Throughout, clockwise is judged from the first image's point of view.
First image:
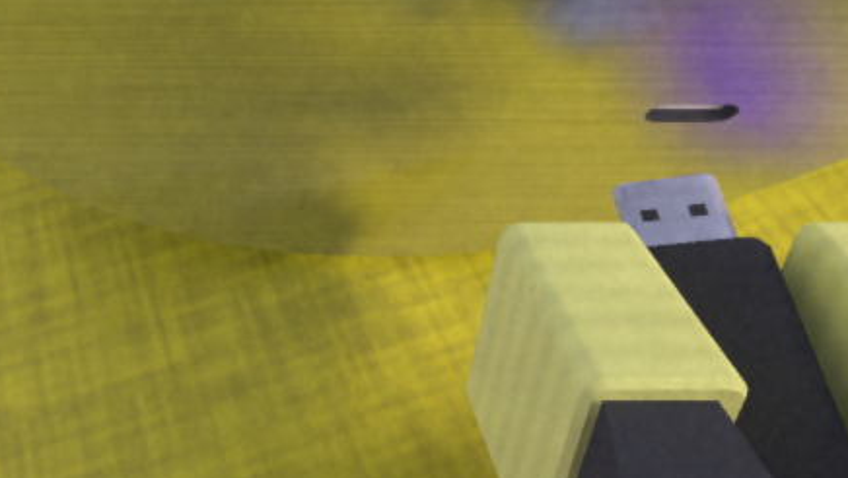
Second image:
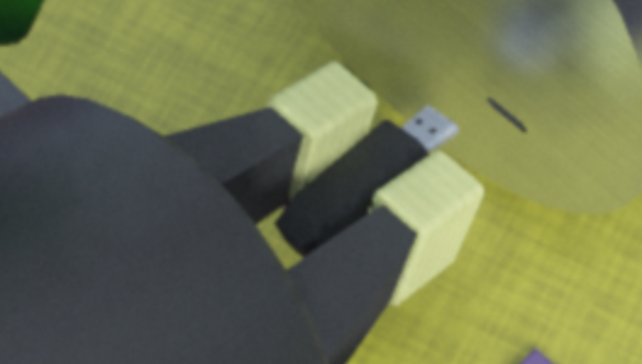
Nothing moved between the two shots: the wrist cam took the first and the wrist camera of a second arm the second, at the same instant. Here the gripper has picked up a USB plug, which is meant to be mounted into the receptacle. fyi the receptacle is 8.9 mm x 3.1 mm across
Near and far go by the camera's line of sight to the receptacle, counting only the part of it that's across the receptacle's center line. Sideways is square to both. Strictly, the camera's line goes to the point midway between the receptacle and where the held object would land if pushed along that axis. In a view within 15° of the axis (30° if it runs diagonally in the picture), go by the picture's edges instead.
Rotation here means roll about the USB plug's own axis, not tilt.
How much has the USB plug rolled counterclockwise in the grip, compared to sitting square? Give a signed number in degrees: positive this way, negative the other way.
25
